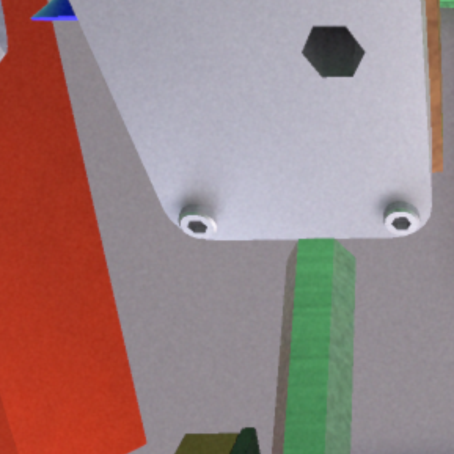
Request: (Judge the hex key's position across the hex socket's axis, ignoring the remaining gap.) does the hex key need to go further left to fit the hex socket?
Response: yes

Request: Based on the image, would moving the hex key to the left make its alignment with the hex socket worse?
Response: No

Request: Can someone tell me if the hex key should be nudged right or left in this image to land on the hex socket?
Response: It should be nudged left.
